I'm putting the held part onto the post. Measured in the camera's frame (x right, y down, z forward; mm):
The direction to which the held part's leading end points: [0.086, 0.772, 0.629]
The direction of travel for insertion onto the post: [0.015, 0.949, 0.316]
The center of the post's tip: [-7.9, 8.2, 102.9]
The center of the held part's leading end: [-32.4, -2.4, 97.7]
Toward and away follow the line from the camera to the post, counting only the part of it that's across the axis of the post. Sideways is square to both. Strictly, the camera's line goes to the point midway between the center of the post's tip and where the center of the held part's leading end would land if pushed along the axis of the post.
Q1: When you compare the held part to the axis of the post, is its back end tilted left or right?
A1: left
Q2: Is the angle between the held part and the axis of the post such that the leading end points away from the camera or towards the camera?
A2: away
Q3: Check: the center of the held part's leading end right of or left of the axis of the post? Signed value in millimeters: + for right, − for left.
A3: -24.1
